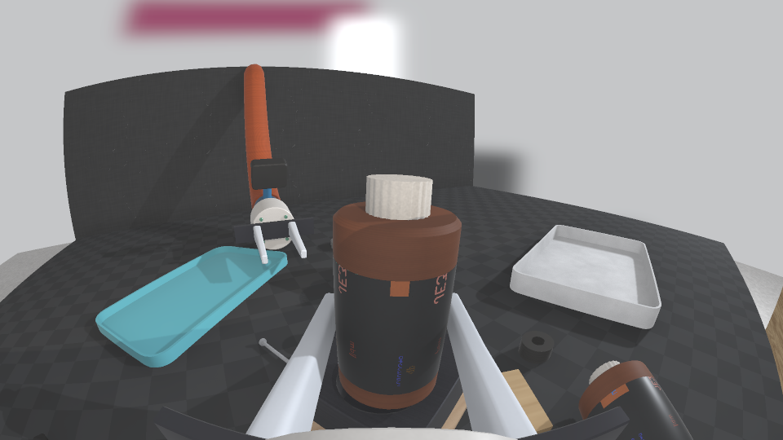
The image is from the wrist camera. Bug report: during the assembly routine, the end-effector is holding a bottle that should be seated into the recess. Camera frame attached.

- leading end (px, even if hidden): (387, 375)
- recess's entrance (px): (382, 375)
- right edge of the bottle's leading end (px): (431, 374)
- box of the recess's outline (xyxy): [335, 347, 428, 410]
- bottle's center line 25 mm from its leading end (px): (390, 334)
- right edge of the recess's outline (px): (428, 373)
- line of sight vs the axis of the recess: 44 degrees
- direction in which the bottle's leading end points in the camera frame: [-0.05, 0.97, 0.25]
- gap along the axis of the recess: 7 mm
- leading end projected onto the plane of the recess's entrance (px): (387, 384)

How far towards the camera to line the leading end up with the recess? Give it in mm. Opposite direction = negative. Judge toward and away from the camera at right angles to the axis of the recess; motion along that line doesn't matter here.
-6

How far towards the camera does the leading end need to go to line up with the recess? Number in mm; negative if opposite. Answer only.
-6

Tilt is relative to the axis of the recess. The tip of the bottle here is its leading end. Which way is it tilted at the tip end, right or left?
left

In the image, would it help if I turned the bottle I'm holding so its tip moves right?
Yes

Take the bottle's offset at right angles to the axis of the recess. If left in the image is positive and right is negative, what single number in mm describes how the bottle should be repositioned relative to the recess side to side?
+3 mm

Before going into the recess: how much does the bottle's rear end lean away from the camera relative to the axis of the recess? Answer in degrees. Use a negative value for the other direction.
0

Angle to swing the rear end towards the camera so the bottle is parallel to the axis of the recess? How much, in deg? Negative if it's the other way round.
0

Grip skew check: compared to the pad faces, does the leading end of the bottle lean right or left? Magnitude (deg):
3 degrees left
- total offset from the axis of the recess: 7 mm
